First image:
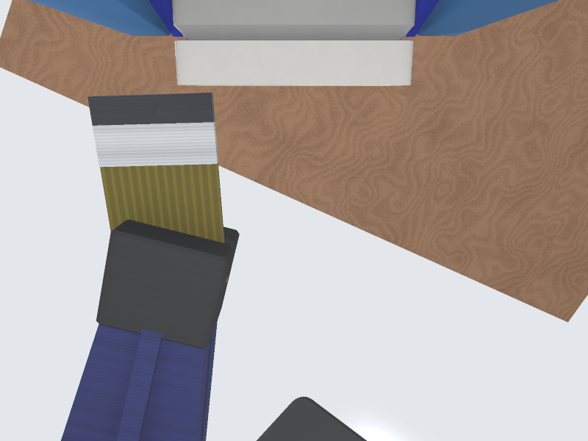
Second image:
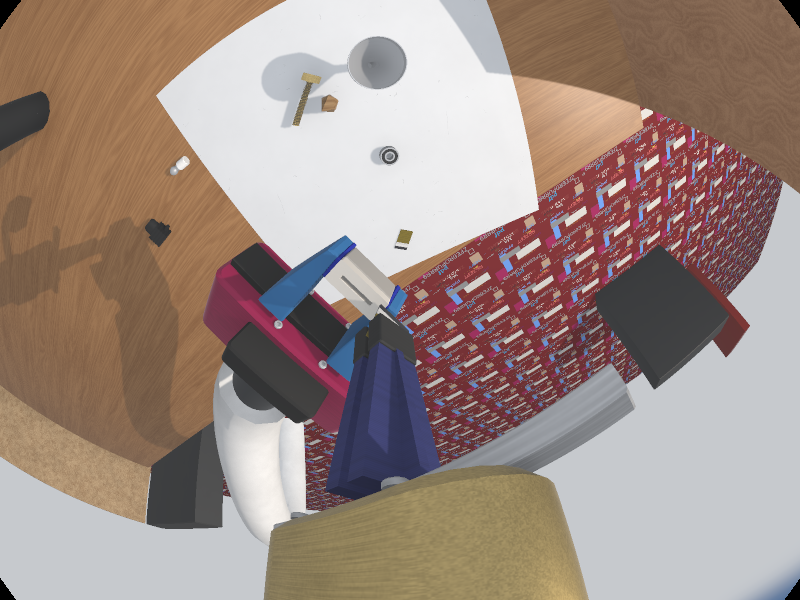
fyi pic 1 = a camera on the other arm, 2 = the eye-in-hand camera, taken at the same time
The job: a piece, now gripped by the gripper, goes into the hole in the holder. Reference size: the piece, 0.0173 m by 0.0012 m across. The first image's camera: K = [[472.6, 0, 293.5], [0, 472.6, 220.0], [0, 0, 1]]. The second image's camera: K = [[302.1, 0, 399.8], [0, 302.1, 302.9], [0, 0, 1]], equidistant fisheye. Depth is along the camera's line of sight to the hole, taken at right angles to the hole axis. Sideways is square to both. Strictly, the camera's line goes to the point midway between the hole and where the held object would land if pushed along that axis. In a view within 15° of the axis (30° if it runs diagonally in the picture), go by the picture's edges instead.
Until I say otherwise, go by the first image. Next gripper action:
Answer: Tilt the piece's back end 2.1° to the left and 3.4° nearer to the camera, pivoting on its leading end. Move the piece 19.3 mm to the right and 6.5 mm nearer to the camera. Then slide it straight in.
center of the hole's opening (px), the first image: (294, 85)
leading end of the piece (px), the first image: (150, 94)
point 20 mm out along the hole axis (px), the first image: (294, 230)
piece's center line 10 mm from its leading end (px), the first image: (159, 164)
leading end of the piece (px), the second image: (394, 318)
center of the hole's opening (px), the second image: (356, 290)
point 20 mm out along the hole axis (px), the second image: (342, 310)
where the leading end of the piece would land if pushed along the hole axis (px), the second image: (394, 317)
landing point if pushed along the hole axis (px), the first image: (149, 85)
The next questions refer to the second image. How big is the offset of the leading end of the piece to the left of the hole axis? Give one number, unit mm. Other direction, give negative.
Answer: -20.2
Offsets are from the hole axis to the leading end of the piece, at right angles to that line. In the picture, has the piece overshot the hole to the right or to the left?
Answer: It has overshot to the right.
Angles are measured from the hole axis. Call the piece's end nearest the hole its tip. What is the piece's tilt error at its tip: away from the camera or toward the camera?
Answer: The tip is off by 4.0° away from the camera.
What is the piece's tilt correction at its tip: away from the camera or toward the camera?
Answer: The tip needs 4.0° toward the camera.
